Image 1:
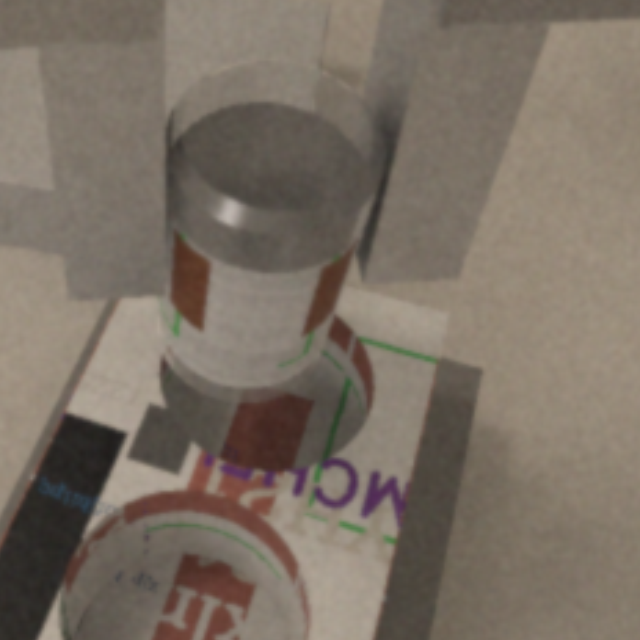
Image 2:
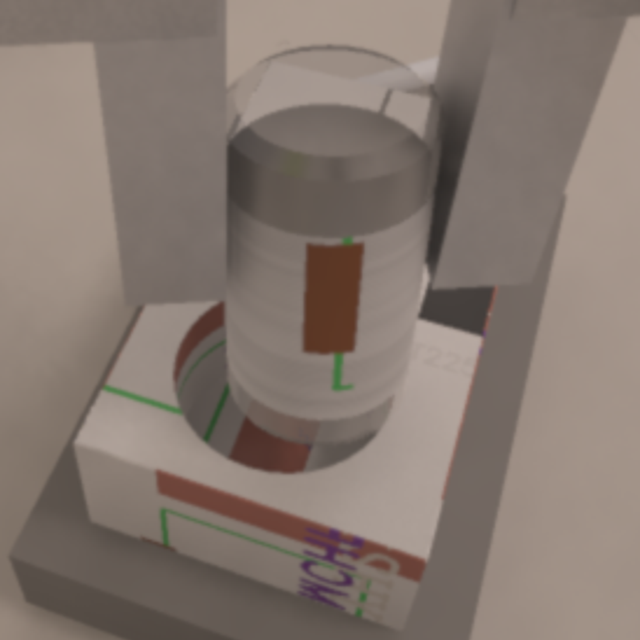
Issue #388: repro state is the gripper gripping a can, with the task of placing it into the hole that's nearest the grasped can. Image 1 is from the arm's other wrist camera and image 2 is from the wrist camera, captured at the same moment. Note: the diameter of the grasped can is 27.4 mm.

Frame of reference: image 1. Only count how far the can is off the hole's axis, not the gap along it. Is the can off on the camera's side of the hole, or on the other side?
the other side
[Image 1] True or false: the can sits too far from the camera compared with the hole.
True
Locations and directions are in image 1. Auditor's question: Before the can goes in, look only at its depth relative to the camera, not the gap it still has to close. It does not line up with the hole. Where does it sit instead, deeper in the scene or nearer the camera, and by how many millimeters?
Deeper in the scene, 4 mm
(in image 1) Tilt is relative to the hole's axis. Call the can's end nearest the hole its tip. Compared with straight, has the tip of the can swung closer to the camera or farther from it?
farther
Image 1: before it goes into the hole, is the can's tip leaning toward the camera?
no
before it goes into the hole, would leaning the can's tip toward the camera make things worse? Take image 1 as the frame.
no
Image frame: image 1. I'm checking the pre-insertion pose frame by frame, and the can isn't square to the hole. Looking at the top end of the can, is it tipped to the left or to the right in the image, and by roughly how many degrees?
To the right, about 3°
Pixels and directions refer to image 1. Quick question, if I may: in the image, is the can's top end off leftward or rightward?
It is off 3° rightward.
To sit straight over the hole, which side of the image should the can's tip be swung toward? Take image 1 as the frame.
Right
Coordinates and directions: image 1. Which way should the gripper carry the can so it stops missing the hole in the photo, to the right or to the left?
It should carry it to the right.
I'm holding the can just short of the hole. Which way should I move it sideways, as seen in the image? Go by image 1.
Right.
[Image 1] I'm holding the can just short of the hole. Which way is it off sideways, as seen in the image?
Left.
